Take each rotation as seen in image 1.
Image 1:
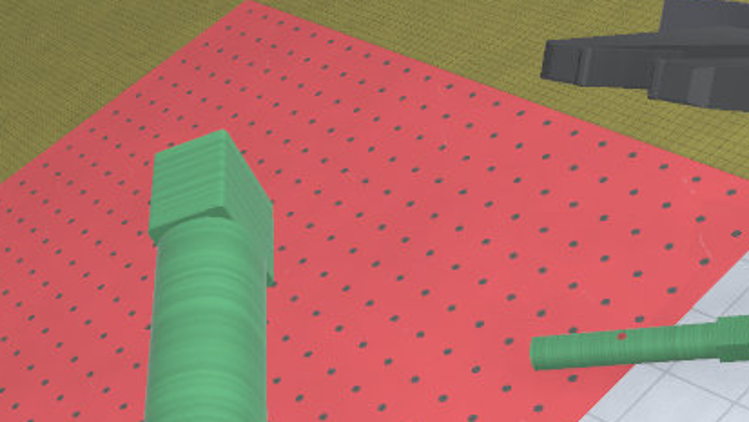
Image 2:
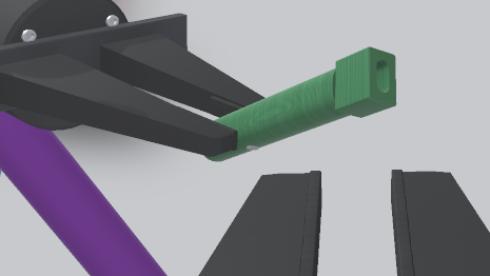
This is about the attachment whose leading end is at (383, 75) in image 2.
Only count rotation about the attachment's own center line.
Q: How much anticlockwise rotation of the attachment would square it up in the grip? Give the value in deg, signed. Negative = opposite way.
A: -27

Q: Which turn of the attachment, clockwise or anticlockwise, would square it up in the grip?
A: Clockwise
